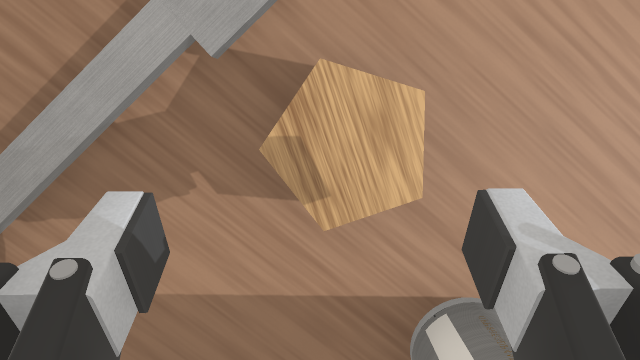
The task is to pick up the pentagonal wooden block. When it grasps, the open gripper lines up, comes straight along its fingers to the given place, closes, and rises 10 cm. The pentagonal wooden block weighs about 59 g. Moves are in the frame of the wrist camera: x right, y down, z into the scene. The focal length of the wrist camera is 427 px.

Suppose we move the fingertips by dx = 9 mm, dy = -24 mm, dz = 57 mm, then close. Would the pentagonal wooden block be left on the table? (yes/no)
no

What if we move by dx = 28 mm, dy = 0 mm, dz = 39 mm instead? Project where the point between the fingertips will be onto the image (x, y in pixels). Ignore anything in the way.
(398, 210)

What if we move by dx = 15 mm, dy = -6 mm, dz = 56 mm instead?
(356, 193)
